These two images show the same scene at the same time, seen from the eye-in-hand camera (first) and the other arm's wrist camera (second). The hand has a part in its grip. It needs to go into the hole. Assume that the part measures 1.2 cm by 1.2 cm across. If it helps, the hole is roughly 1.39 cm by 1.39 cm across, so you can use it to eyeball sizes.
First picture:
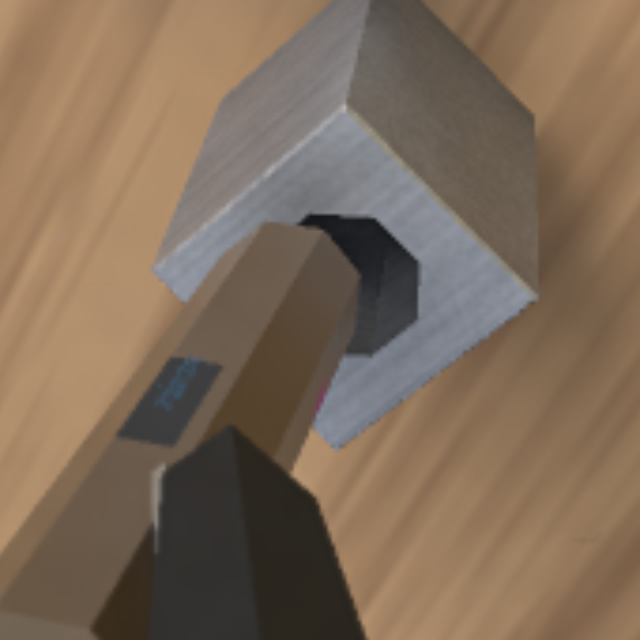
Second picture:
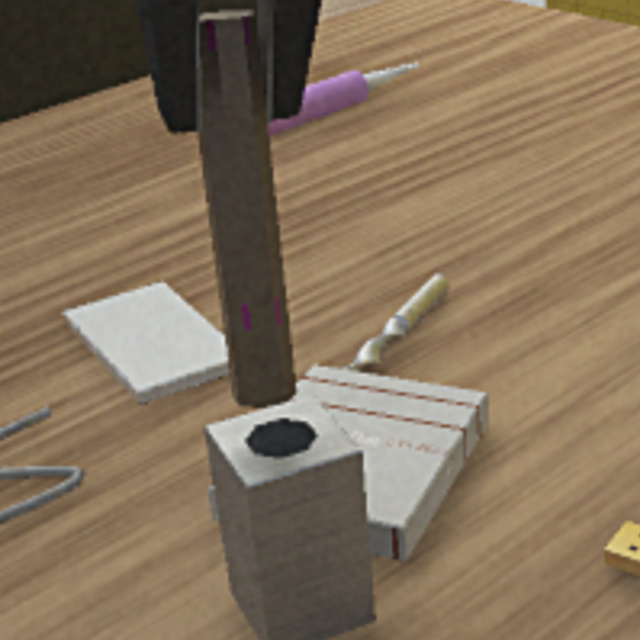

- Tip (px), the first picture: (288, 292)
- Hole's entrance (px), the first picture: (340, 286)
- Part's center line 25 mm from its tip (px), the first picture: (228, 394)
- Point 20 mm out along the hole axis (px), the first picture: (319, 396)
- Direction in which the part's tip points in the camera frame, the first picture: [0.26, -0.21, 0.94]
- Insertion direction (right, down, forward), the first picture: [0.20, -0.36, 0.91]
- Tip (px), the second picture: (265, 395)
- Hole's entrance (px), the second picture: (281, 437)
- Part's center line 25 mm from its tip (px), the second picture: (250, 275)
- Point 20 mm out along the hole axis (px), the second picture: (270, 351)
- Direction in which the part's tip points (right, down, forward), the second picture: [0.07, 0.89, 0.45]
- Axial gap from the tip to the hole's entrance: 7.6 mm
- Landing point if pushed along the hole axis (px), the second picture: (269, 427)
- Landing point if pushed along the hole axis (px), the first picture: (297, 254)
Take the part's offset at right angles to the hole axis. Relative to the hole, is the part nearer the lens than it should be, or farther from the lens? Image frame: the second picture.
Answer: Farther
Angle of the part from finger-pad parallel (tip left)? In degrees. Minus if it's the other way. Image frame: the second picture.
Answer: 0
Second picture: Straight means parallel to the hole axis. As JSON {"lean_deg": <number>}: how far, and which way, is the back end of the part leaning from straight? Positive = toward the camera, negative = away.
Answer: {"lean_deg": -9}
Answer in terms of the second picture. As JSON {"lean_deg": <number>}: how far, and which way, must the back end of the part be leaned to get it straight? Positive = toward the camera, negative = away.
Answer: {"lean_deg": 9}
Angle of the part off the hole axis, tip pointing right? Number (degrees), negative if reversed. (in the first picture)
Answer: 5
